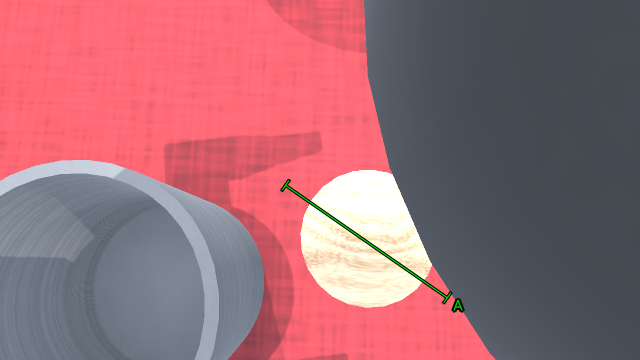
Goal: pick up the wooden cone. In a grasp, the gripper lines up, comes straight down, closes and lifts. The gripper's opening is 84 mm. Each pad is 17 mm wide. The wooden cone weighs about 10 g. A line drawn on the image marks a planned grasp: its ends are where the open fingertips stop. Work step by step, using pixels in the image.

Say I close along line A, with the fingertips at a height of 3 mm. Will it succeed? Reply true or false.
Open fingertips: (285, 185) and (447, 297)
Way in: clear.
The fingers overlap it by 13 mm from their tips.
They meet a corner or a slope.
That's too steep for friction to hold.
Answer: false
